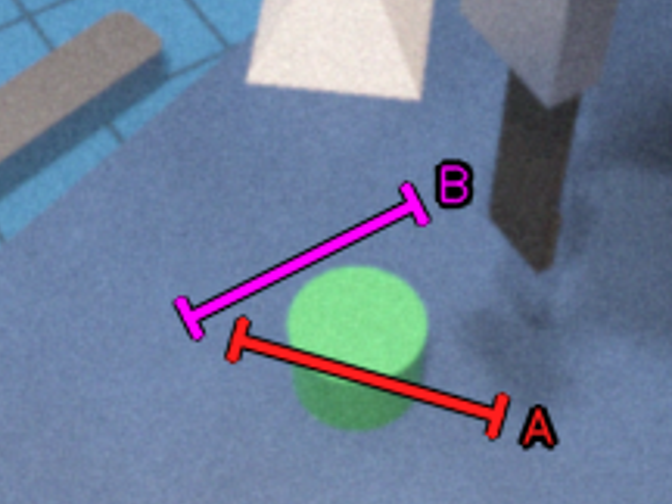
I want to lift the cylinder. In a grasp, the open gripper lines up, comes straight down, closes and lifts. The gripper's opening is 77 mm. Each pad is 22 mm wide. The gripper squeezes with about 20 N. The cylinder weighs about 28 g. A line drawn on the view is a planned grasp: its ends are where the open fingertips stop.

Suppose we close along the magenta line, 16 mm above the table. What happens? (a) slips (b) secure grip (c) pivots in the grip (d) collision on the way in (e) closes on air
e
